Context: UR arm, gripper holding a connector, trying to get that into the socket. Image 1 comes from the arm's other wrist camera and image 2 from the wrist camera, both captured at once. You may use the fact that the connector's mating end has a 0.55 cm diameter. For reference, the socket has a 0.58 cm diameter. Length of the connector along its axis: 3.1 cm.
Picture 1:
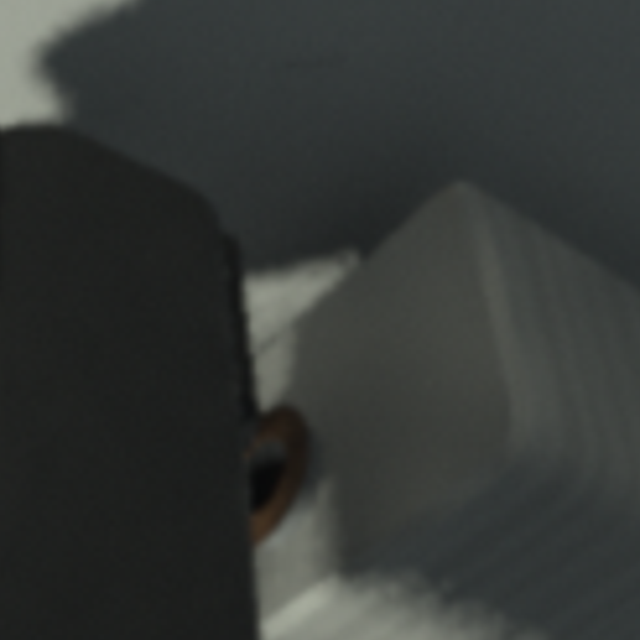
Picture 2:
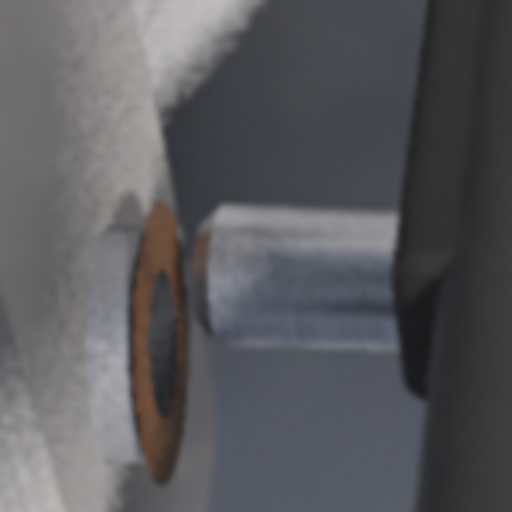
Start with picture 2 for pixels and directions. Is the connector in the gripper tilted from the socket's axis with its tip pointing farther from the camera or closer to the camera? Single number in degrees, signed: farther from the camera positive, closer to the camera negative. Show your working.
If it were straight, the connector would be seen about 80° from end-on
It's seen about 78° from end-on
Its back end leans 80 - 78 = 2° closer to the camera, so its tip points farther from the camera
Answer: 2
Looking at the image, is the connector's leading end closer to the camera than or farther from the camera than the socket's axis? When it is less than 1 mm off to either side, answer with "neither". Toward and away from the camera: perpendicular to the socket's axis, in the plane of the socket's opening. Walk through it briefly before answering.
Picture 2: tip at [201, 274], socket at [162, 343]
Picture 1: tip at [242, 434], socket at [259, 478]
Let g be the gap along the axis, d the offset away from picture 2's camera, and s the offset downward in picture 2
s ≈ -2.7 mm
In picture 2 it looks 1.5 mm out along the axis: 0.98 g + 0.19 d = 1.5
In picture 1 it looks -2.3 mm across the axis (down is positive): -1.0 d + 0.06 s = -2.3
Solving: g = 1.1 mm, d = 2.1 mm
Answer: Farther
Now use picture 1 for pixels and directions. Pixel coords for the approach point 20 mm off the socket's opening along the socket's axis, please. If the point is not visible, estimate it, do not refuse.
[9, 368]
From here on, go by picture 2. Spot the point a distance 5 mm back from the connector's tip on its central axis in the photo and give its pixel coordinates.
[329, 277]
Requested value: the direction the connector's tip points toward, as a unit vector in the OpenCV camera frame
[-1.00, -0.02, 0.05]
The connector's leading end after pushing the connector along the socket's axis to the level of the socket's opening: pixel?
[172, 274]
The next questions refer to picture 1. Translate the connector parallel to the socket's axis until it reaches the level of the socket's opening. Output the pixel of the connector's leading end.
[255, 439]
